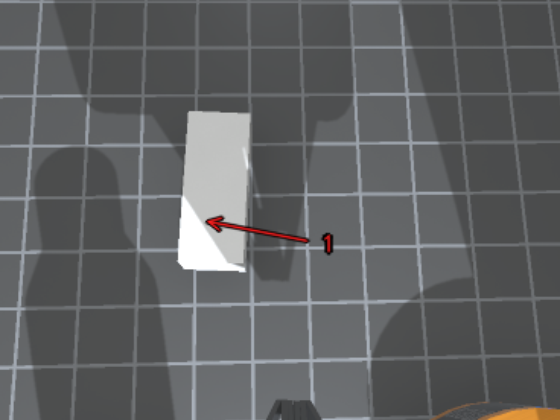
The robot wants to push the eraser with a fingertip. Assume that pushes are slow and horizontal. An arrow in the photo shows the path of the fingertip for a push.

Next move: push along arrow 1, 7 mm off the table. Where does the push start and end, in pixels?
From [307, 240] to [208, 221]

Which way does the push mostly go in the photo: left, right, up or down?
left

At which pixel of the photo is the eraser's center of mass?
[217, 191]

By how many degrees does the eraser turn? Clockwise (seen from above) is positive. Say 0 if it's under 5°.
31
